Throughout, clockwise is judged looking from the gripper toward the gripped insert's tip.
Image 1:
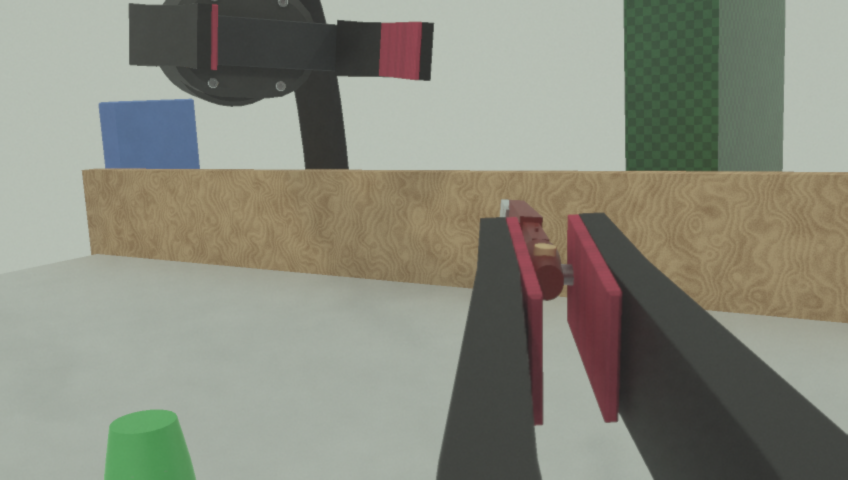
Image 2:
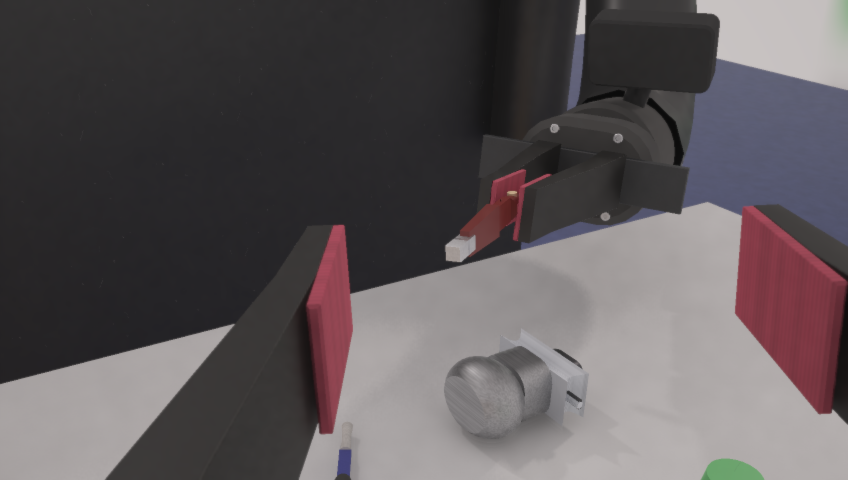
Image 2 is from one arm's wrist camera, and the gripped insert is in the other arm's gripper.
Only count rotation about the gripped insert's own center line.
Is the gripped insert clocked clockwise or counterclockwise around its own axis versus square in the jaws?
clockwise
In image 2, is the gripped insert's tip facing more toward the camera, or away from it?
toward
